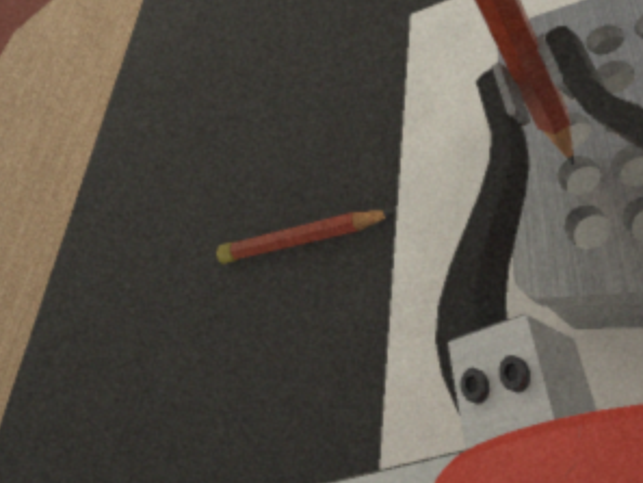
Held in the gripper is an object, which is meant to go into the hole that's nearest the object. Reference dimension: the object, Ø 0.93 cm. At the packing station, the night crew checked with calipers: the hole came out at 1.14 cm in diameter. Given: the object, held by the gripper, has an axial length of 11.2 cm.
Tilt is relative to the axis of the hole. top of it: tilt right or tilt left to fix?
left

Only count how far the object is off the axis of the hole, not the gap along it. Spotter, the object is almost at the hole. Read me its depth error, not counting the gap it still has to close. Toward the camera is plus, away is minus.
-3.5 mm
